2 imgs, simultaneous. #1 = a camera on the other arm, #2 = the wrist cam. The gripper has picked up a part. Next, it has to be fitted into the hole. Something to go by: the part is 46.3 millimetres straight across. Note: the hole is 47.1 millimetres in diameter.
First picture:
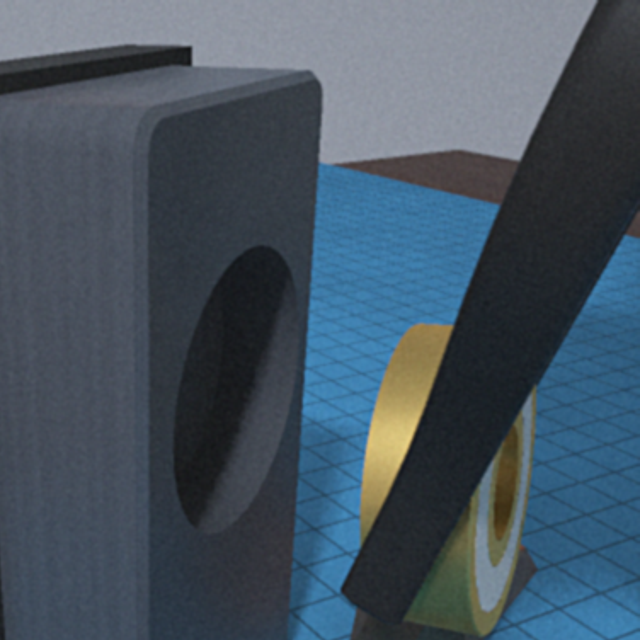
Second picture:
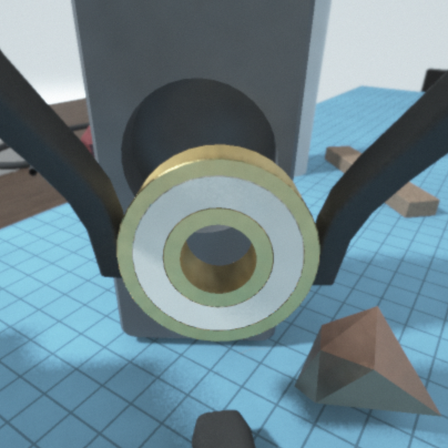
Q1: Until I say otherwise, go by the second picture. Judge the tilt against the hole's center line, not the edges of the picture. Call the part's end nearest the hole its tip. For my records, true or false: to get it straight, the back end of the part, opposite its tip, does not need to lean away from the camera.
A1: False
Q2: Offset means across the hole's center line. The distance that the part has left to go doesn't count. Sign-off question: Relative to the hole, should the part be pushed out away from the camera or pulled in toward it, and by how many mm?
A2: In toward the camera, 9.7 mm
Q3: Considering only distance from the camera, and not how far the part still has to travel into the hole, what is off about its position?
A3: It is too far from the camera
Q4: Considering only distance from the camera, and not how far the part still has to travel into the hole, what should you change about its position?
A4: Move it closer to the camera
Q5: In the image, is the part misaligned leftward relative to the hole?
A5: No
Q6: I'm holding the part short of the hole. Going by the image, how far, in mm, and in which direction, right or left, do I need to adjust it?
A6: 8.0 mm, left
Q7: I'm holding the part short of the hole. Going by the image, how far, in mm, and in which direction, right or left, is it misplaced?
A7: 8.0 mm, right
